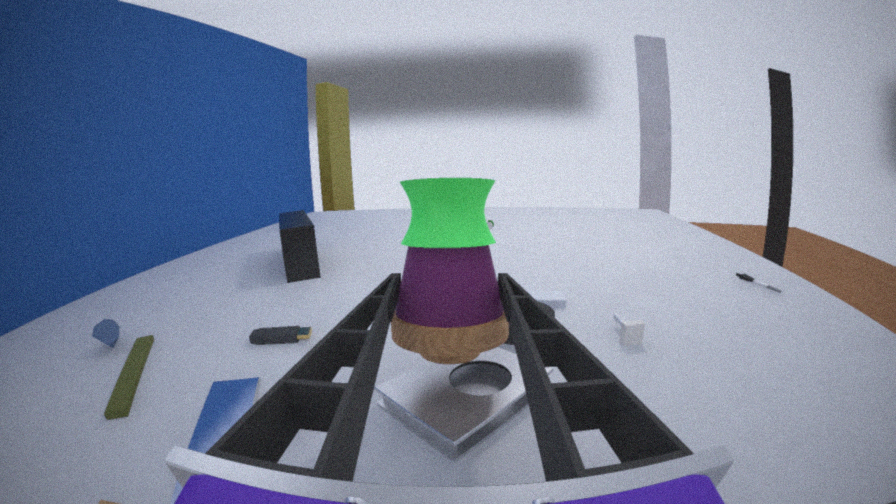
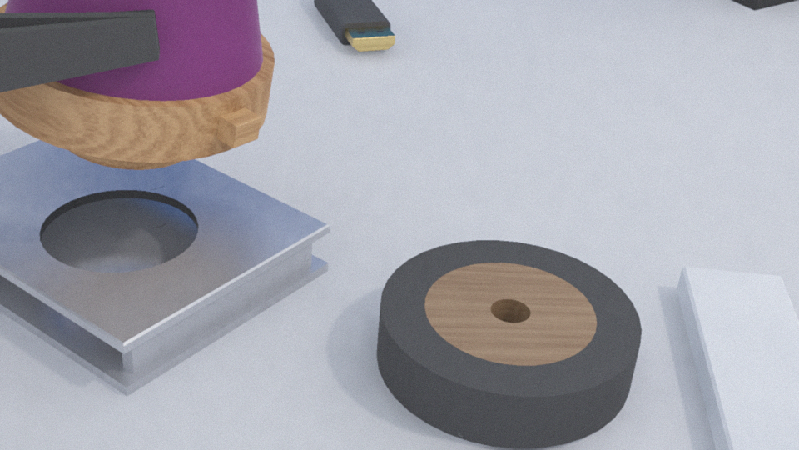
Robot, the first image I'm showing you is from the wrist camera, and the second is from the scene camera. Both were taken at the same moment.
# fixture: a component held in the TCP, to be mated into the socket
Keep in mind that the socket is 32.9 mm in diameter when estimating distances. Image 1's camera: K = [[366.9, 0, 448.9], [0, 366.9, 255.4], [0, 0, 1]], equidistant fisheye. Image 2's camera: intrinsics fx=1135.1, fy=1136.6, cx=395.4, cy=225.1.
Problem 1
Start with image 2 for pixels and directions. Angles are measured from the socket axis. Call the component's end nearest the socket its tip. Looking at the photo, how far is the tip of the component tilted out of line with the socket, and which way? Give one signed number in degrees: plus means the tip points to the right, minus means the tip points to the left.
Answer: -7°
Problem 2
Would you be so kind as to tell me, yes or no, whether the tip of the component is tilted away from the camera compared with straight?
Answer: Yes
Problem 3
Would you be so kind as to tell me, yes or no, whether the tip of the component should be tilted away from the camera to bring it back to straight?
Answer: No
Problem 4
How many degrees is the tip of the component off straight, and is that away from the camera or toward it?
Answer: 2°, away from the camera
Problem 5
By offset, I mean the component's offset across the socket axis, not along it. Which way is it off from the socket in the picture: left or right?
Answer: Right
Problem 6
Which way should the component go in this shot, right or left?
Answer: It should go left.
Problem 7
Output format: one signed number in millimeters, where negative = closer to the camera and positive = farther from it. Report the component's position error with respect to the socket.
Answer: 14.9
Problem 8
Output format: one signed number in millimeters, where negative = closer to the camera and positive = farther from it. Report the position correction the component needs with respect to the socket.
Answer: -14.9
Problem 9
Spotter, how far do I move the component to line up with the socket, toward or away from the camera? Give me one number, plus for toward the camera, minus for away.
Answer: +14.9 mm
